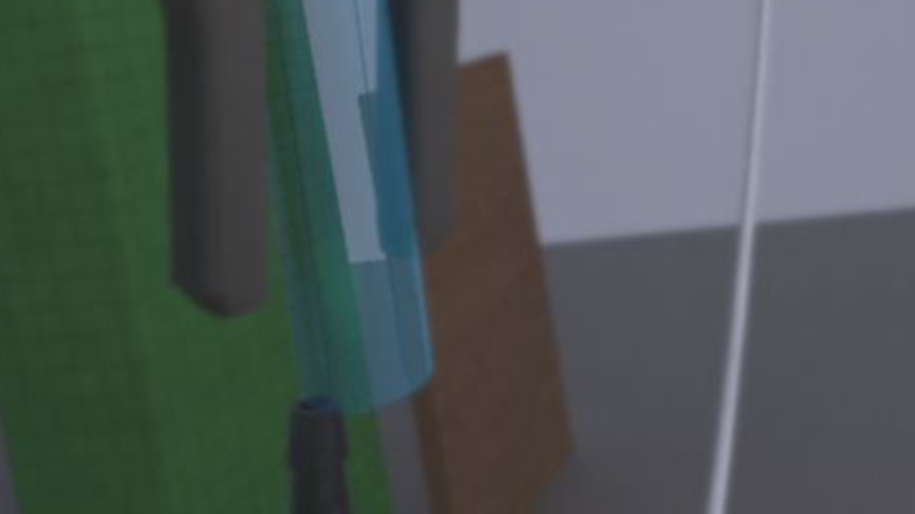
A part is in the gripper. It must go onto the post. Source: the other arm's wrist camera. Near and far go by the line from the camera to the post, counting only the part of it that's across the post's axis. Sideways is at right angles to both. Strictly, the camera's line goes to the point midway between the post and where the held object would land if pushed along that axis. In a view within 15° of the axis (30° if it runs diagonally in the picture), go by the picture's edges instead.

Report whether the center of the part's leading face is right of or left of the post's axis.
right

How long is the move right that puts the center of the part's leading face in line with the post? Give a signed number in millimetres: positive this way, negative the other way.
-3.6

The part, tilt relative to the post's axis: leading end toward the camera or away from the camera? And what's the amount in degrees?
3 degrees away

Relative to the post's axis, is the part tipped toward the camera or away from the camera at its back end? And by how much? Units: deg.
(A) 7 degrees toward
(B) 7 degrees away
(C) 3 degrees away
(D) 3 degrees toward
D

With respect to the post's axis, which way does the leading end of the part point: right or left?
right

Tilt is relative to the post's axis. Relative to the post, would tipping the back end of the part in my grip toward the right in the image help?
Yes

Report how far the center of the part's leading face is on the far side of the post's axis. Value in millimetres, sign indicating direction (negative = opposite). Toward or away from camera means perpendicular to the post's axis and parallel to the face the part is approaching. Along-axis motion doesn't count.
-7.1

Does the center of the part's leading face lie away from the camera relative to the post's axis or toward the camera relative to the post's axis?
toward
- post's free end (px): [315, 403]
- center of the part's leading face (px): [368, 383]
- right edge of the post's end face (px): [340, 399]
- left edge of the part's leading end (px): [302, 398]
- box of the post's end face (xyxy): [289, 393, 340, 414]
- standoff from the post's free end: 3.9 mm
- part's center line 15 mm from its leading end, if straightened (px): [359, 170]
